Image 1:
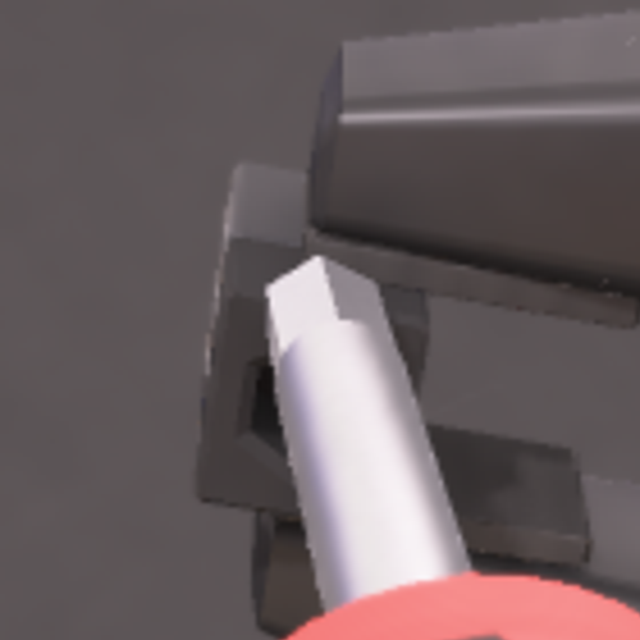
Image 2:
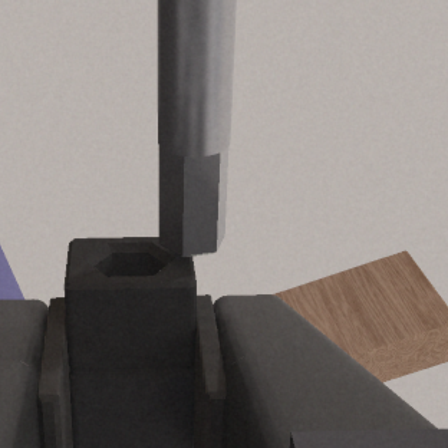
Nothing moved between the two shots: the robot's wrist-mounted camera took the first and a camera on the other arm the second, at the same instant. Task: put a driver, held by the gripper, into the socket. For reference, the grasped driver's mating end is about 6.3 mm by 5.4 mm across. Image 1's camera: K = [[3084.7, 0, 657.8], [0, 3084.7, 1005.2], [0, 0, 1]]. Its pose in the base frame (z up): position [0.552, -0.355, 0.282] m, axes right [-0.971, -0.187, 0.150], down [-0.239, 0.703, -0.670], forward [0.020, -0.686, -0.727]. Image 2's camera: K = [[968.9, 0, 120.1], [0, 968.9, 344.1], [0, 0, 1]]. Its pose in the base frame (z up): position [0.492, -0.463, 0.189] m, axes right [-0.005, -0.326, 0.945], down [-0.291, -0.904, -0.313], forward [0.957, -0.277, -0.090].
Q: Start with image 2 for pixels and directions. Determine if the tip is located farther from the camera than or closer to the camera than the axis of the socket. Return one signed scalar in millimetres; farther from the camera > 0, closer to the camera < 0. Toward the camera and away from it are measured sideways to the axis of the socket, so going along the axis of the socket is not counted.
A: 0.6
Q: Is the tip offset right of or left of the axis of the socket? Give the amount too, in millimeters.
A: 5.7 mm right
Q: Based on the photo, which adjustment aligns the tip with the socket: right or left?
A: Left
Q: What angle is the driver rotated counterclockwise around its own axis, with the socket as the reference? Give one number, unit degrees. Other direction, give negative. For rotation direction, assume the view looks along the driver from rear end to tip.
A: 11
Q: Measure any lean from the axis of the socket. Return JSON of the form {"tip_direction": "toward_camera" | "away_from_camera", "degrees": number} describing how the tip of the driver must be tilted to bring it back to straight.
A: {"tip_direction": "toward_camera", "degrees": 5}
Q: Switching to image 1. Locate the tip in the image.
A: (321, 313)
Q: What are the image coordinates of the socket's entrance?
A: (310, 414)
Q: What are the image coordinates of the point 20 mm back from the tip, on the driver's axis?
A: (363, 463)
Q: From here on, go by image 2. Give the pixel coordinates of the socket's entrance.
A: (129, 258)
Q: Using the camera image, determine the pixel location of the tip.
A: (191, 243)
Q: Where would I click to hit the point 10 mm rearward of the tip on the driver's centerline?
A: (194, 141)
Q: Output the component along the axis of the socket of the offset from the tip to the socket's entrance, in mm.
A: 1.3
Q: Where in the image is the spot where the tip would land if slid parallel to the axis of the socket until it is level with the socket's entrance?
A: (191, 255)
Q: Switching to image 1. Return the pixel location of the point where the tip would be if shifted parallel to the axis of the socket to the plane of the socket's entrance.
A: (321, 305)
